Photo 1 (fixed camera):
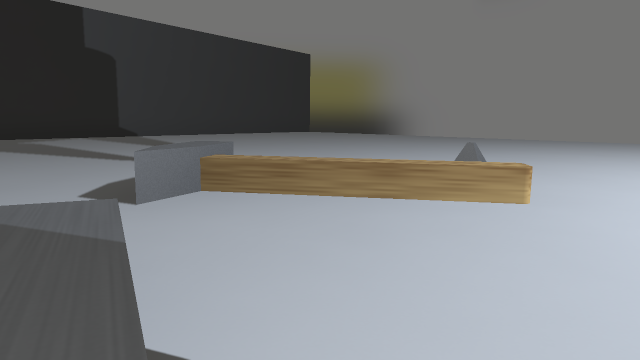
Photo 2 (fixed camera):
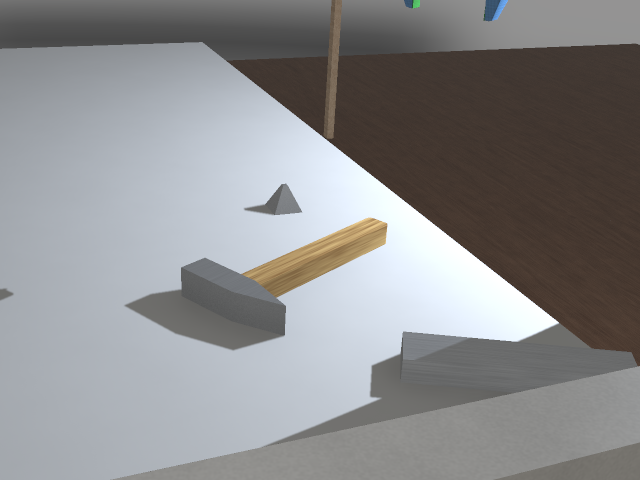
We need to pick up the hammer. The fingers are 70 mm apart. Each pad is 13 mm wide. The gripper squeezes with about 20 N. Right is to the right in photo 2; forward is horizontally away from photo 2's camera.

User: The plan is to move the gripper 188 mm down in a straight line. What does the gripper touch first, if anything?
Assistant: Nothing
